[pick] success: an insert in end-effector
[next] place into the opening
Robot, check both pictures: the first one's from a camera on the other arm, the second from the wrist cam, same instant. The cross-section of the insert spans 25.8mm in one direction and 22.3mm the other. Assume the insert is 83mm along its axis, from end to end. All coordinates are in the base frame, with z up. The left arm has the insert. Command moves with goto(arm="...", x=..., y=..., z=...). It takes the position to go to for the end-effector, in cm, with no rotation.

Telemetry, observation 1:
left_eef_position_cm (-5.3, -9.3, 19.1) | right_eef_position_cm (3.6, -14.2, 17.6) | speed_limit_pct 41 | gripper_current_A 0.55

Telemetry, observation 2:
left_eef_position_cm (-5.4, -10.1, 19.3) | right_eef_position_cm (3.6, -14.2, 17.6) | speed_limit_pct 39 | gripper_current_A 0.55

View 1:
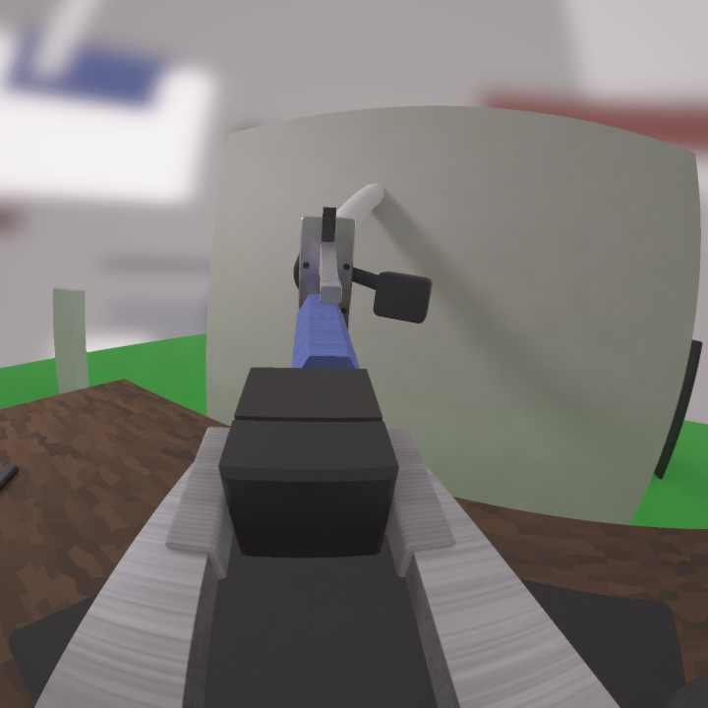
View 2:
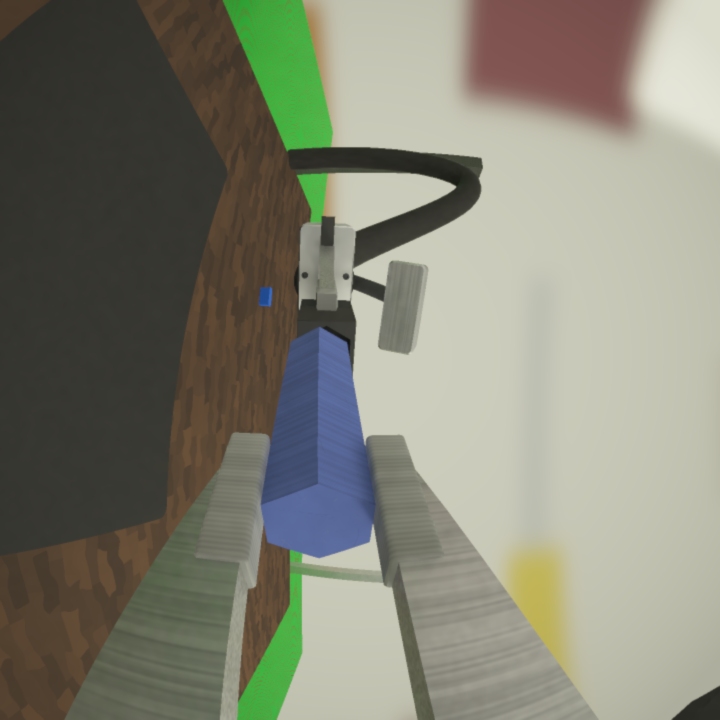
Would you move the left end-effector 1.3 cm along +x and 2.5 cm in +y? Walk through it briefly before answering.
Now at (-5.4, -10.1, 19.3)
Move by (1.3, 2.5, 0.0)
x: -5.4 + 1.3 = -4.1
y: -10.1 + 2.5 = -7.6
z: 19.3 + 0.0 = 19.3
So: goto(arm="left", x=-4.1, y=-7.6, z=19.3)
